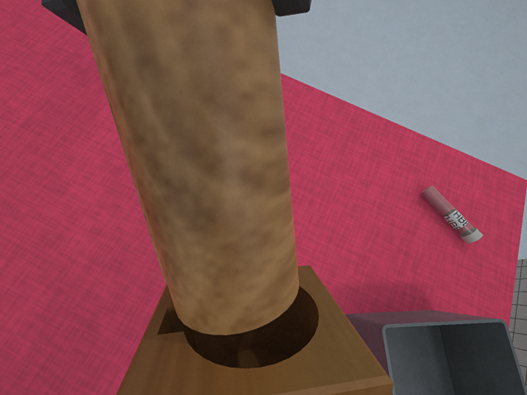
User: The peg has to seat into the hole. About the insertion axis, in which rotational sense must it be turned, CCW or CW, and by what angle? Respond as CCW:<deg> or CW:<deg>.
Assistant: CCW:30

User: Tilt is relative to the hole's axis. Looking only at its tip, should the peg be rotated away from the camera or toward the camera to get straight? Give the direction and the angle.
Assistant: Toward the camera, 3°

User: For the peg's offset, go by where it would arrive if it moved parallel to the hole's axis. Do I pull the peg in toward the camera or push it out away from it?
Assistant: Pull it in toward the camera, 4.8 mm.

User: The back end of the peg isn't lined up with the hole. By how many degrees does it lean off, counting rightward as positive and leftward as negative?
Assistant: -5°

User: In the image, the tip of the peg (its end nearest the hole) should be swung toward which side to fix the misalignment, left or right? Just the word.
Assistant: left

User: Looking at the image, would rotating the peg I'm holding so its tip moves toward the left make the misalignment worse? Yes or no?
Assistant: No

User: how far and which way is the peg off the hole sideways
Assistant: 3.4 mm left

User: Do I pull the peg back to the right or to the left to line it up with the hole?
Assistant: right

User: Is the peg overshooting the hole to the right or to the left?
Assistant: left
